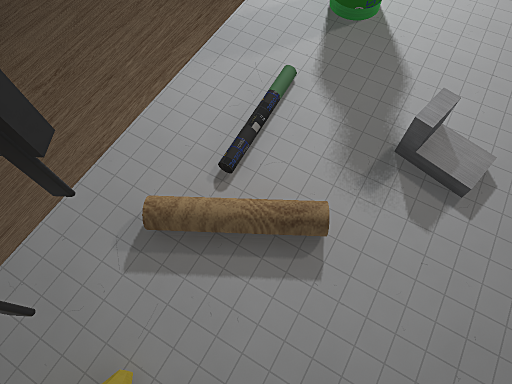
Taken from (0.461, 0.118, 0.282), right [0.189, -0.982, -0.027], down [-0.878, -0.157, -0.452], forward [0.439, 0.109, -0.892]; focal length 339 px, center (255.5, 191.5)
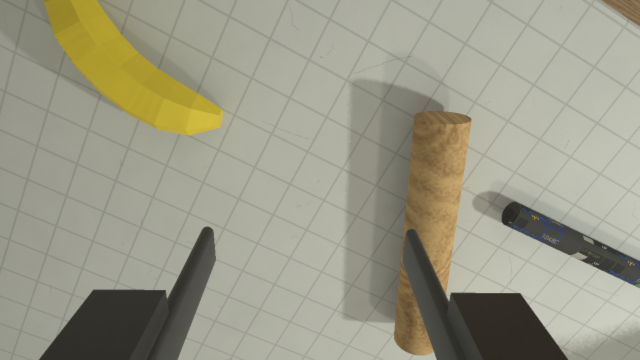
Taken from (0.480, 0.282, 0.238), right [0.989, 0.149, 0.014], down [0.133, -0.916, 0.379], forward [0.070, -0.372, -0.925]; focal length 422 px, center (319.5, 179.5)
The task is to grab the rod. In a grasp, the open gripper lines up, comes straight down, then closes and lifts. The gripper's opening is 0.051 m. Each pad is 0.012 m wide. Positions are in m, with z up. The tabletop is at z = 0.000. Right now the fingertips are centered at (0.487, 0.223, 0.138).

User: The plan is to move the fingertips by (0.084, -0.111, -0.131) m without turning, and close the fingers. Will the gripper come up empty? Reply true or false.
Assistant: false

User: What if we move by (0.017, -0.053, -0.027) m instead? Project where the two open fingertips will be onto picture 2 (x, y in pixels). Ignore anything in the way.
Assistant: (268, 333) and (402, 334)

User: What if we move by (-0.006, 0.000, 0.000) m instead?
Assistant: (192, 241) and (381, 243)

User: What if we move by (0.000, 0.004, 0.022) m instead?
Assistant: (195, 281) and (426, 283)

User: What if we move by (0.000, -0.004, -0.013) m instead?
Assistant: (223, 234) and (392, 236)
